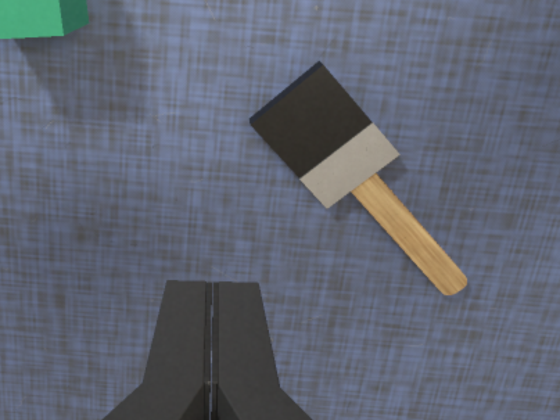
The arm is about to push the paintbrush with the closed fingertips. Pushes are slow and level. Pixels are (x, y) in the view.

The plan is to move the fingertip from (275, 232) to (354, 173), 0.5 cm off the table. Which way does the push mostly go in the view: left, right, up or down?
right

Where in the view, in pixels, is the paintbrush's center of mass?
(355, 172)

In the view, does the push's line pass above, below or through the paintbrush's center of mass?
Through it

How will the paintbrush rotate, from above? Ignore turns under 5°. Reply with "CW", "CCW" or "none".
none
